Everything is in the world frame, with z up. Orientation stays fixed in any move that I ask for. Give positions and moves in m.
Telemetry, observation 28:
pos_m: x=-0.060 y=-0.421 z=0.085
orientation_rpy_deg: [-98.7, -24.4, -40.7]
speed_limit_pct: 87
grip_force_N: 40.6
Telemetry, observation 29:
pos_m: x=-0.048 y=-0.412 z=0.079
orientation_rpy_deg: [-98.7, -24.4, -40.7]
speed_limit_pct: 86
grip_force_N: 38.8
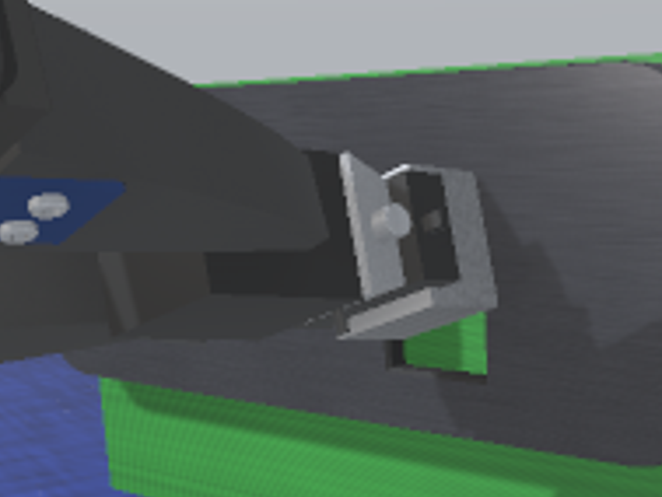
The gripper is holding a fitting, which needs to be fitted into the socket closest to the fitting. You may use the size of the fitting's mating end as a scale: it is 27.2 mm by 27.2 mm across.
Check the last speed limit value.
86%
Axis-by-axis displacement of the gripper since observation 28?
x=0.012 y=0.009 z=-0.006
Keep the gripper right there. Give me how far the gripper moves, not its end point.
x=0.000 y=0.000 z=0.000
